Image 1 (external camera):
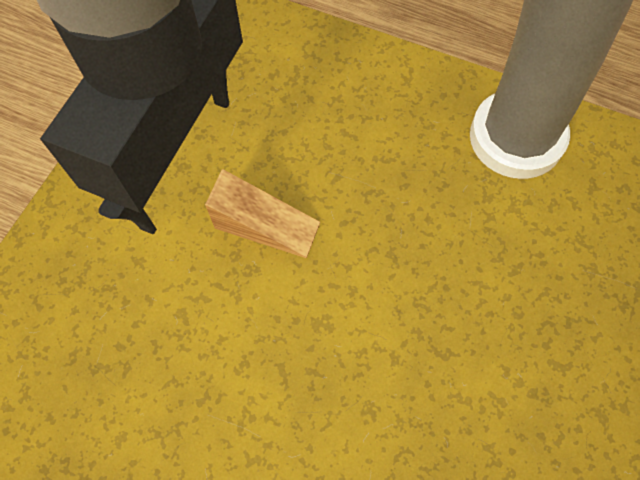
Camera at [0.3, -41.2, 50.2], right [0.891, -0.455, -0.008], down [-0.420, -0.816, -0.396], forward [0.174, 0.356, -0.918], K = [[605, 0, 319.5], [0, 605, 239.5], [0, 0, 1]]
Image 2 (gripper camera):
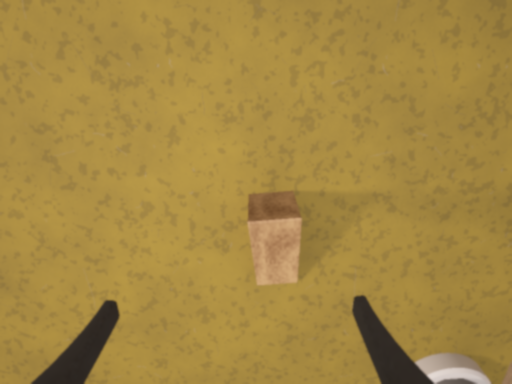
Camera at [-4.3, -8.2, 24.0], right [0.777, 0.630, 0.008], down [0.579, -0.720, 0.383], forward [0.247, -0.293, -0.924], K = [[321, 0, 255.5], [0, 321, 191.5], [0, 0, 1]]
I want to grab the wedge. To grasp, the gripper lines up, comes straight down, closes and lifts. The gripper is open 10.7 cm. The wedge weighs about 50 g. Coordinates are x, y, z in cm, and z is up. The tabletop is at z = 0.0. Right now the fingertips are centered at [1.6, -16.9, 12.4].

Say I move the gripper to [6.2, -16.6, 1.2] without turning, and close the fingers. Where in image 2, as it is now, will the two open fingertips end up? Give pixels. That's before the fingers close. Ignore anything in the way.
[222, 234] and [354, 231]

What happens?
It's held firmly, and lifts cleanly.
